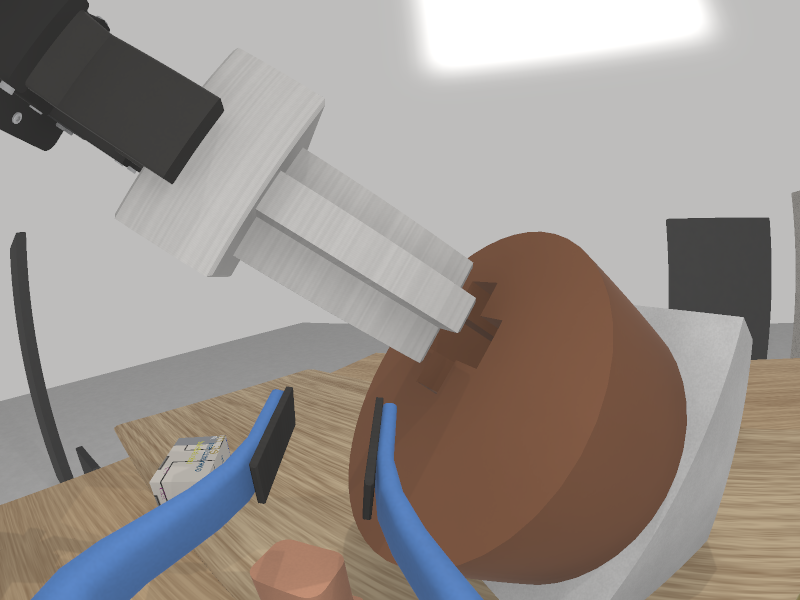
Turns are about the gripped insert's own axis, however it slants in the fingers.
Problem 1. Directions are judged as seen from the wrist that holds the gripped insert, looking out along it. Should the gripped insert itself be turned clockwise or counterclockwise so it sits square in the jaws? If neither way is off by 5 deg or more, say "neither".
neither
